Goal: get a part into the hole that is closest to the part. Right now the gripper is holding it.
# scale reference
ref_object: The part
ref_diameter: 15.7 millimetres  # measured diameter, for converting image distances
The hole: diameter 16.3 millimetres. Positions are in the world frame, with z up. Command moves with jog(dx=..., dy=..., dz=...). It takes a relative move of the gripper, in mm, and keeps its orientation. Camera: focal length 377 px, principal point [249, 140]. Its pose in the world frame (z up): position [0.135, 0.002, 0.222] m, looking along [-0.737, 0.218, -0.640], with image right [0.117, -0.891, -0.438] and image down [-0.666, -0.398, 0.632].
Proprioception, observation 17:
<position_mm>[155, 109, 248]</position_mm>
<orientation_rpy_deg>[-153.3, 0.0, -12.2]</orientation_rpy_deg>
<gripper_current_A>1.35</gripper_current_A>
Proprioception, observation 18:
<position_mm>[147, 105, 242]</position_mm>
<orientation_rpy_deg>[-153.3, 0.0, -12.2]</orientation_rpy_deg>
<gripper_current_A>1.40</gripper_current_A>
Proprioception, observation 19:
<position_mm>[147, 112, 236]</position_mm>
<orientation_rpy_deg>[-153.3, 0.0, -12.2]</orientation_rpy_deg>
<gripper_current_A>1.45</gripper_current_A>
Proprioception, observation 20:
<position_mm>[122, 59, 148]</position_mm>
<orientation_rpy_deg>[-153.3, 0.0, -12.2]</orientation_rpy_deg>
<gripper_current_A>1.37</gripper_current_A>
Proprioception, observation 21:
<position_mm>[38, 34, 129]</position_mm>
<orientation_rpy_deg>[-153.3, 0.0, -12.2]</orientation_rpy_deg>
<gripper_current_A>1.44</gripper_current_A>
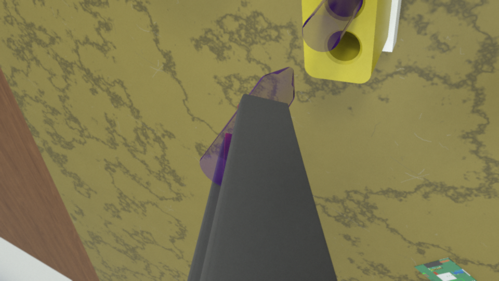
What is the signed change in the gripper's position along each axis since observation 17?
[-117, -75, -119]

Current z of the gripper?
129

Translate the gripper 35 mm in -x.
jog(dx=-35, dy=0, dz=0)
